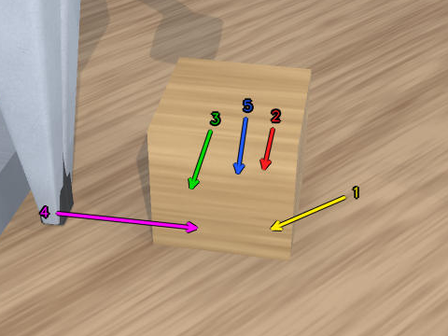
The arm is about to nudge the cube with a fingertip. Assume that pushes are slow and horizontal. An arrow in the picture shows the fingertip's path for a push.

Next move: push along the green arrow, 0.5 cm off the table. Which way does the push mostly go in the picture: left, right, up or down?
down

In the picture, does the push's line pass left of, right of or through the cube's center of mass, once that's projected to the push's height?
Left of it

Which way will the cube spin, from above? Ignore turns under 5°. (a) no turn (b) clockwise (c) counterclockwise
c
